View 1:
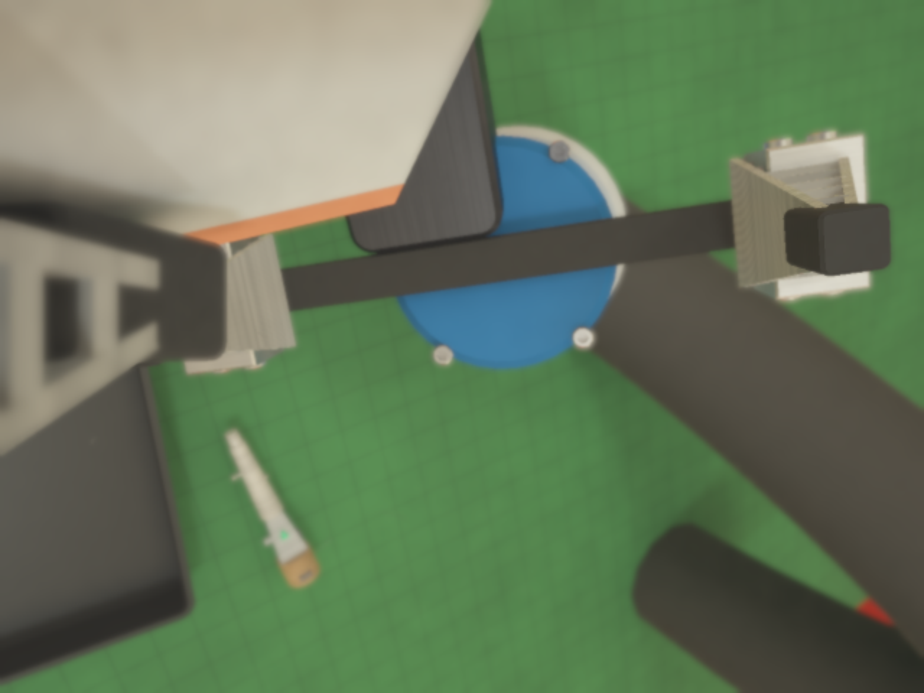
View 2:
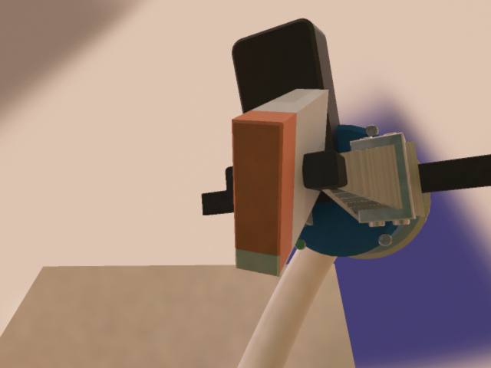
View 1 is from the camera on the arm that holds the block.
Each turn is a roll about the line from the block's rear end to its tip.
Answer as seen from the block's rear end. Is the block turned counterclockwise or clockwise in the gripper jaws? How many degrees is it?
counterclockwise, 15°
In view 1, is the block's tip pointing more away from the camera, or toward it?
away
